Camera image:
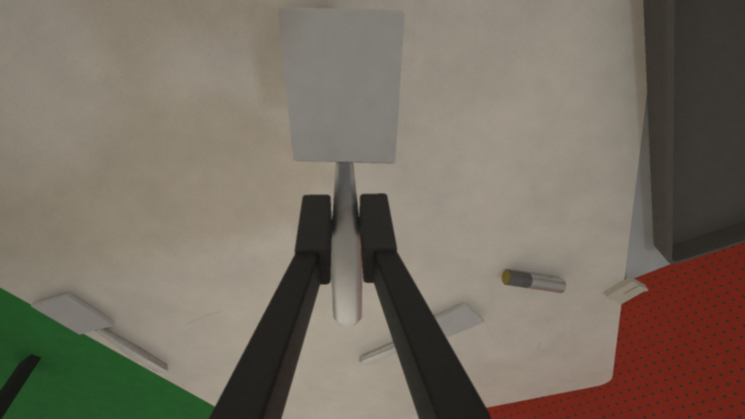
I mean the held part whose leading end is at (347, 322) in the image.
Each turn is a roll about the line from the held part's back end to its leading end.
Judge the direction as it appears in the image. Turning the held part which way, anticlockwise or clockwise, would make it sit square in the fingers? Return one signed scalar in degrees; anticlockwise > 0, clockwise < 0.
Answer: 5
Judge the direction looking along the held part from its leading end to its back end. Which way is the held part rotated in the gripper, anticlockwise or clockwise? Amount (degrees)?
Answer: Anticlockwise, 5°
